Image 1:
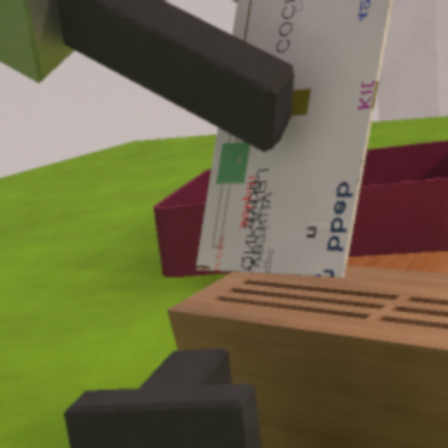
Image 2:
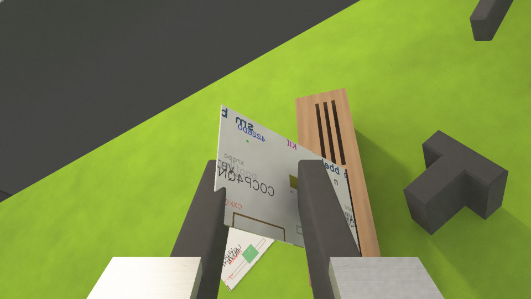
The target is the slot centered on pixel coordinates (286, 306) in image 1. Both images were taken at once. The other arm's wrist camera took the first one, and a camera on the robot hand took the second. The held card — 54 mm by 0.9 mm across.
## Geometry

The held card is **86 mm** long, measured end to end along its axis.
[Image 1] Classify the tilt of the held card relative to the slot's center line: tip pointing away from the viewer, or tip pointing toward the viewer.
toward
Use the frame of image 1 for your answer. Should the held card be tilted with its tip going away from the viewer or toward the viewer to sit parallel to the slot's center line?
away
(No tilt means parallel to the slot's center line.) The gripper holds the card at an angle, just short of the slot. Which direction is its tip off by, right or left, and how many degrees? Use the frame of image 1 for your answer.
Left, 21.9 degrees
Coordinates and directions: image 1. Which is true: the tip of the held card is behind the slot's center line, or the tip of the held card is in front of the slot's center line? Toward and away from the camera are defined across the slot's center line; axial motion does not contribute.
behind
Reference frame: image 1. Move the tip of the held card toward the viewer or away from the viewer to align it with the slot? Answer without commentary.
toward
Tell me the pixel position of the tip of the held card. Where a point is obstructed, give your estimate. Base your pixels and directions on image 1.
[264, 273]
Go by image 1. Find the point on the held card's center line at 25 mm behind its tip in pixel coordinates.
[280, 176]
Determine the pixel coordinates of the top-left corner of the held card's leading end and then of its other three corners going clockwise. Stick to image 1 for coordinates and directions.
[199, 269], [337, 277], [339, 277], [201, 269]
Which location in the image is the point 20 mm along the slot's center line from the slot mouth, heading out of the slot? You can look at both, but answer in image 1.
[271, 234]
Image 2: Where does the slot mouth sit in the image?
[351, 210]
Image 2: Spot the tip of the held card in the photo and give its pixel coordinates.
[352, 212]
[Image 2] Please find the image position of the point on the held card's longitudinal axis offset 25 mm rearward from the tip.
[320, 199]
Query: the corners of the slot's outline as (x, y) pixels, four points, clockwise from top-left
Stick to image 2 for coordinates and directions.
[342, 169], [346, 168], [362, 260], [357, 260]
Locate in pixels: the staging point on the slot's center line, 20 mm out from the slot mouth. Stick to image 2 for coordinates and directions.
[348, 194]
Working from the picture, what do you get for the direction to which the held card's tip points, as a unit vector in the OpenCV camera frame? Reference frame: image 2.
[0.76, 0.36, 0.54]
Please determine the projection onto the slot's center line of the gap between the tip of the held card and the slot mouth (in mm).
9.1
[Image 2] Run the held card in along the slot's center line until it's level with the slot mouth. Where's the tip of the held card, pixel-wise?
[353, 219]
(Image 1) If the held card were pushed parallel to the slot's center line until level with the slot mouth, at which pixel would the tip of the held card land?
[271, 305]
